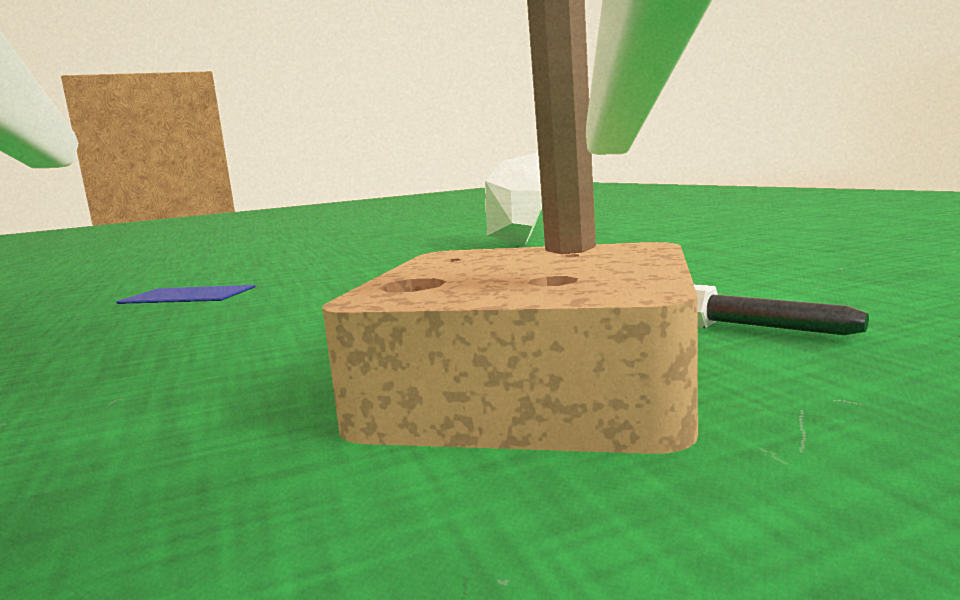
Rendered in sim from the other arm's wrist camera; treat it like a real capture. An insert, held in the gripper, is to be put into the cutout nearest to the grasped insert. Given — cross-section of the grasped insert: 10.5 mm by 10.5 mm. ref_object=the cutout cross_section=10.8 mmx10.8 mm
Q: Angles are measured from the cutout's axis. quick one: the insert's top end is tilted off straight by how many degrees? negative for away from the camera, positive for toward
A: +8°

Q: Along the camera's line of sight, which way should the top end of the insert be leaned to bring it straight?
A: Away from the camera

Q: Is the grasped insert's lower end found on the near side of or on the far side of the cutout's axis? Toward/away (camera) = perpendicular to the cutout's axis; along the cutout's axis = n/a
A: Near side

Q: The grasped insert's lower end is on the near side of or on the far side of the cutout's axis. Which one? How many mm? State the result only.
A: 3.9 mm to the near side

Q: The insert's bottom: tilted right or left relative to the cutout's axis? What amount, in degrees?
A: 1° right

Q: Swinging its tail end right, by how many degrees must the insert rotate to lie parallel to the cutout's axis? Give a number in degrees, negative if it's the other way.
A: 1

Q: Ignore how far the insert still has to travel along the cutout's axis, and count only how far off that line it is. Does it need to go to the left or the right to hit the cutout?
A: left

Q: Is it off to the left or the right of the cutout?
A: right
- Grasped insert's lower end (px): (569, 247)
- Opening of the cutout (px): (553, 280)
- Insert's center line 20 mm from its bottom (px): (564, 151)
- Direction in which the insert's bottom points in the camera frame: [0.10, 0.93, 0.35]
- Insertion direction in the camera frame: [0.08, 0.97, 0.23]
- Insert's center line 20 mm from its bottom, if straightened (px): (565, 150)
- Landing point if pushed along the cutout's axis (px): (571, 283)
